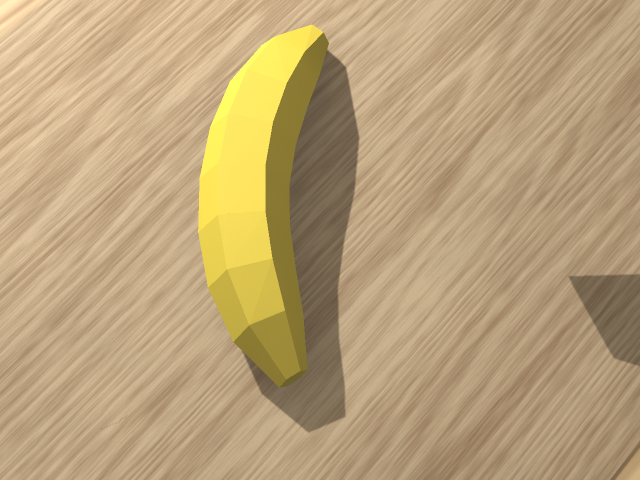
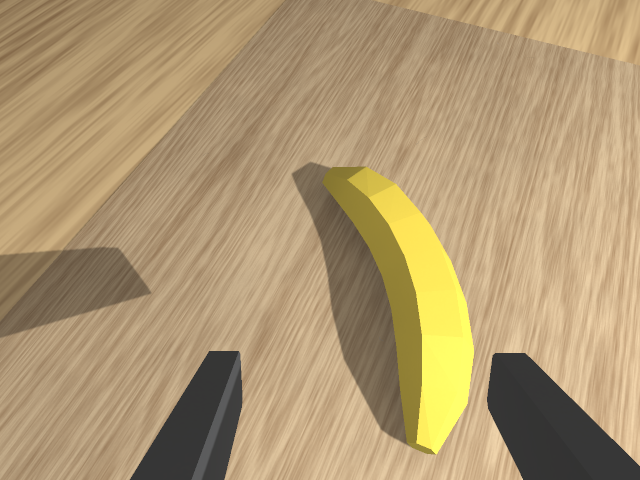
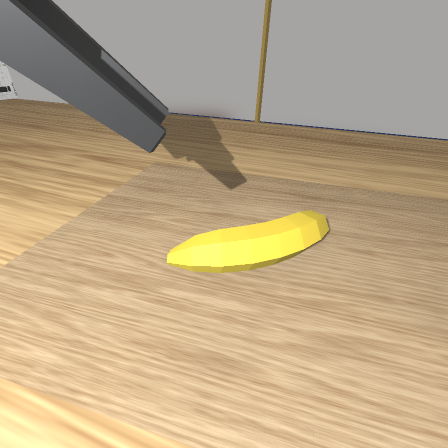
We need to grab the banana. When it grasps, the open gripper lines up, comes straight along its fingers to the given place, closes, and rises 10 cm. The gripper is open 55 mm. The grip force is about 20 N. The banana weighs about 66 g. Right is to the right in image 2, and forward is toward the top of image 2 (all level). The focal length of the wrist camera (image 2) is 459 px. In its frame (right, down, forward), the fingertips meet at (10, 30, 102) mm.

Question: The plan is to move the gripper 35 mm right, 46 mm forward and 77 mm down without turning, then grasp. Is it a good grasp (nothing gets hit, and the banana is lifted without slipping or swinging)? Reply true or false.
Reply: true

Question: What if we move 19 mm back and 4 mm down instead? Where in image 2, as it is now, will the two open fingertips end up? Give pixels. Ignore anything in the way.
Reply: (235, 476) and (501, 478)

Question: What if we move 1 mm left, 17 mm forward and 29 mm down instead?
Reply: (256, 348) and (442, 349)

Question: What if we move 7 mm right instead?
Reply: (273, 376) and (522, 377)

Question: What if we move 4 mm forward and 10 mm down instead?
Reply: (248, 370) and (473, 372)

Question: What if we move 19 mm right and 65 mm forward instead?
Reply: (324, 158) and (507, 159)

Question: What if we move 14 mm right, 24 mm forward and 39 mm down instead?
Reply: (310, 337) and (480, 338)

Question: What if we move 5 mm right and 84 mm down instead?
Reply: (285, 442) and (432, 443)

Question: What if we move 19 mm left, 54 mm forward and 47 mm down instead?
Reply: (221, 268) and (369, 269)
